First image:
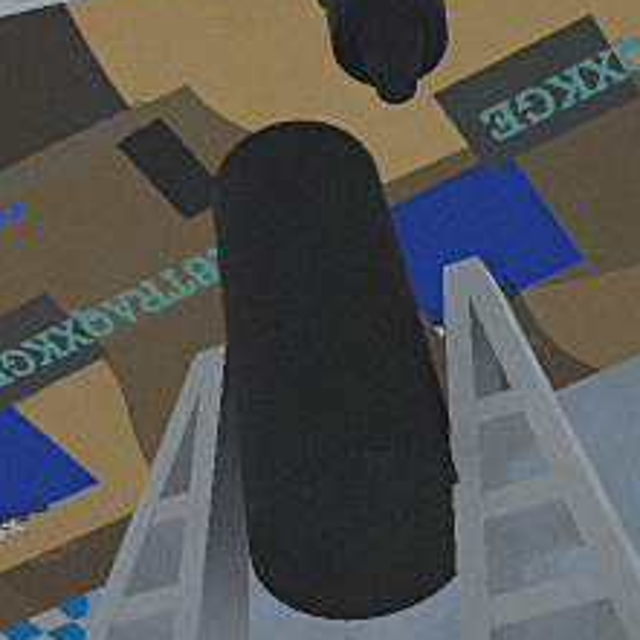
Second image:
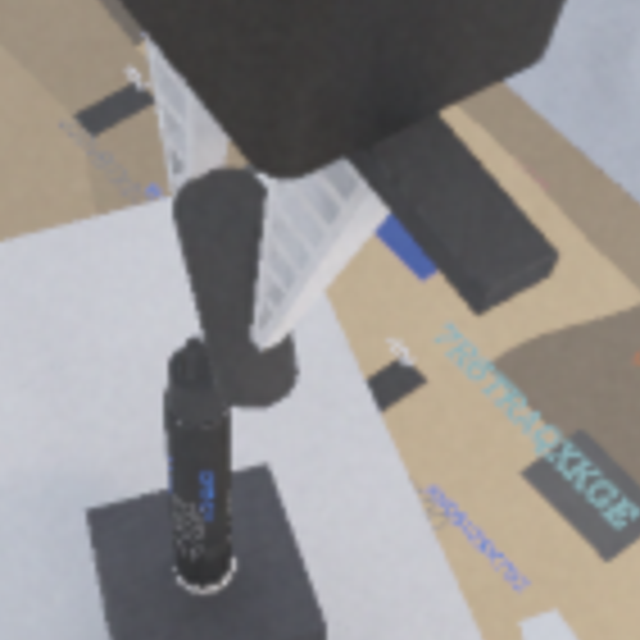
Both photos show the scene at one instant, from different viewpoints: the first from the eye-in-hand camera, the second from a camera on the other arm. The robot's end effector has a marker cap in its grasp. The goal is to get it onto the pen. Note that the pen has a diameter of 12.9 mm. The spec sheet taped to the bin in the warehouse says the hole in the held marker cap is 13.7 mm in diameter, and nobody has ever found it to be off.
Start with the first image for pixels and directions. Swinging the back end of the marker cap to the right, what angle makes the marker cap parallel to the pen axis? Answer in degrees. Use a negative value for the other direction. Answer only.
-4.9
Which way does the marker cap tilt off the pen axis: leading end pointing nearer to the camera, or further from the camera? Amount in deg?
further, 7.5°
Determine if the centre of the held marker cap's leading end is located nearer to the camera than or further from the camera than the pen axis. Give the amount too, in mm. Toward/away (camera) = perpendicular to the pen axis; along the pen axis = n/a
further, 10.5 mm
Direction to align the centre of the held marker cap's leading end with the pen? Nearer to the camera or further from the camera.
nearer
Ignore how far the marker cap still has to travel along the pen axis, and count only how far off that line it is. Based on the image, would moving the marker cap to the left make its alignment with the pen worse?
Yes
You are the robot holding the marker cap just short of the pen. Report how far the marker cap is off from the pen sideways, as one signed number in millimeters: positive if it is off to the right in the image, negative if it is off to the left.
-10.6 mm
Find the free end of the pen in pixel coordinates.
[396, 88]
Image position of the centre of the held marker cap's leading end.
[296, 192]
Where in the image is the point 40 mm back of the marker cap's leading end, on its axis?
[351, 472]
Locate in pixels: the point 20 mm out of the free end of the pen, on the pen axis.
[416, 228]
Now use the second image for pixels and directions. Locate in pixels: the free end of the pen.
[194, 343]
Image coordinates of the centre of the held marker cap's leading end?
[256, 376]
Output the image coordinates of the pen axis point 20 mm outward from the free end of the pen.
[192, 280]
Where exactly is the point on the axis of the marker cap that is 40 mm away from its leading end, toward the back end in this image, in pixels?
[226, 232]
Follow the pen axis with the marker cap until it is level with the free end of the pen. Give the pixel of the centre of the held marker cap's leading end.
[256, 380]
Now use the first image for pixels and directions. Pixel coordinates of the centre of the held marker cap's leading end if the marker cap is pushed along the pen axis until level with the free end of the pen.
[295, 182]
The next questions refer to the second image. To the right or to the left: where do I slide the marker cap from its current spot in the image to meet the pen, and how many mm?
To the left, 12.1 mm
